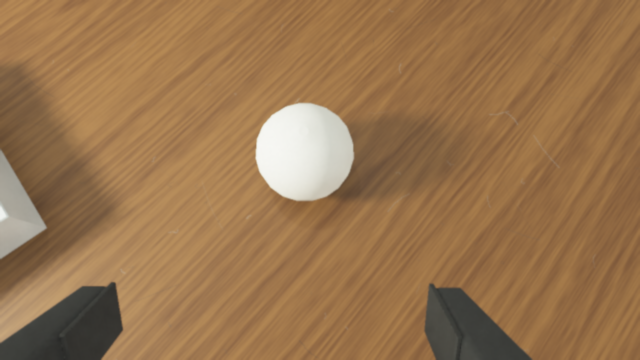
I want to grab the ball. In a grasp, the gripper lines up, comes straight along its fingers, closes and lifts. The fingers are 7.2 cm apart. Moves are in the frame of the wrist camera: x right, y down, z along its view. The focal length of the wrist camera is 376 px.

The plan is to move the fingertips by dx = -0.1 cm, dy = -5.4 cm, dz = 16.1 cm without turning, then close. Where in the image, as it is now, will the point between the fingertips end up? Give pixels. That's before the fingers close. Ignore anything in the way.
[301, 143]

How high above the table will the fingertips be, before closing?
4.4 cm

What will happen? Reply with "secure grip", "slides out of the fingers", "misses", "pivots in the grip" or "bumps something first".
secure grip
